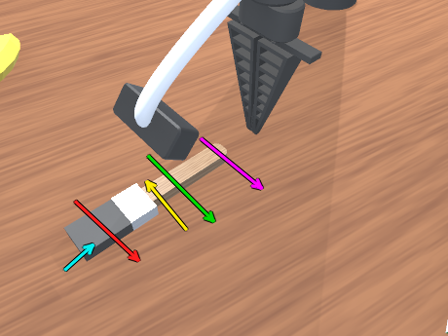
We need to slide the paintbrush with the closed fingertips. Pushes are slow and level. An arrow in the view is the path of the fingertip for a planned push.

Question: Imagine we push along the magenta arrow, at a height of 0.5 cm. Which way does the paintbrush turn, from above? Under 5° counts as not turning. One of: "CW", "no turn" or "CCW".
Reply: CW
